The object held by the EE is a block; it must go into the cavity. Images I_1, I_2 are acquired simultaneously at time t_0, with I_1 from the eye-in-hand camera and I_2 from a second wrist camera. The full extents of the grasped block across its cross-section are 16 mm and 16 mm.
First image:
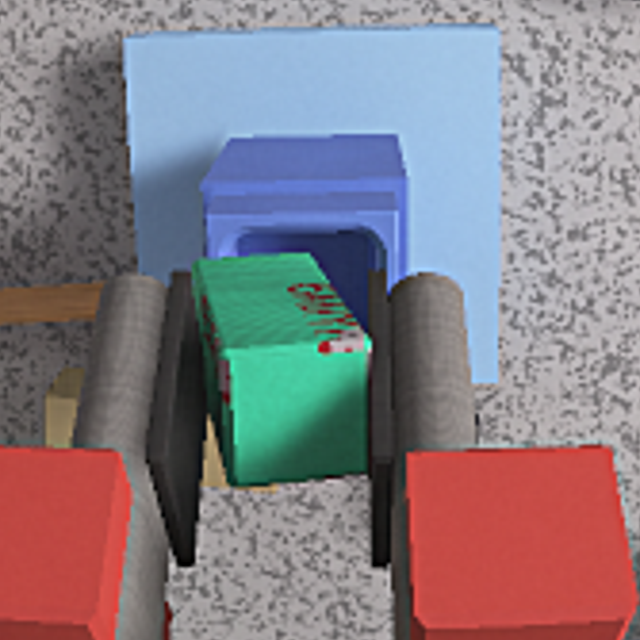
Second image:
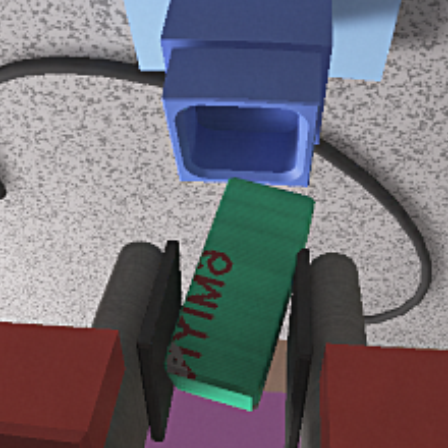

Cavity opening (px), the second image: (242, 146)
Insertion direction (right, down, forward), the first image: [-0.02, -0.22, 0.98]

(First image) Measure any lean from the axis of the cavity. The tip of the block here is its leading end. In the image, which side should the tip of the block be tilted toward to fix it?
Right

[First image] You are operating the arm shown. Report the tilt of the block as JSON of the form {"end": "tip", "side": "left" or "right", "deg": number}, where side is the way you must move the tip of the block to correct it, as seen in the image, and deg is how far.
{"end": "tip", "side": "right", "deg": 12.3}

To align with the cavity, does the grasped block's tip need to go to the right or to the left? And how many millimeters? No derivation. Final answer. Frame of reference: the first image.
7 mm right

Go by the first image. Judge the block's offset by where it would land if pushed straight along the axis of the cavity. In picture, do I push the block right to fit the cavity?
Yes
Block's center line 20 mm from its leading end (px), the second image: (240, 301)
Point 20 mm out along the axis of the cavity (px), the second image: (233, 238)
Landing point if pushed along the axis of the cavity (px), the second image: (274, 157)

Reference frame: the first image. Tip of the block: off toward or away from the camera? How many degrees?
Away, 3.5°

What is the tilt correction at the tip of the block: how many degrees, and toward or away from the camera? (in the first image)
3.5° toward the camera
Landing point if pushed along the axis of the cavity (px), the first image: (259, 285)
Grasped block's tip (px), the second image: (271, 205)
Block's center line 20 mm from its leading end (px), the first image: (275, 362)
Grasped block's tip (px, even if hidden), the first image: (252, 310)

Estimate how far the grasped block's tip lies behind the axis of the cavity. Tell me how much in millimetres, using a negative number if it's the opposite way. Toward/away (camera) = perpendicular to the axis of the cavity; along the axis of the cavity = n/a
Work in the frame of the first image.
-2

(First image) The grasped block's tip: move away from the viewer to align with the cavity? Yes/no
Yes
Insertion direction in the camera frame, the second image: [0.06, -0.95, 0.31]
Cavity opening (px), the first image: (304, 306)
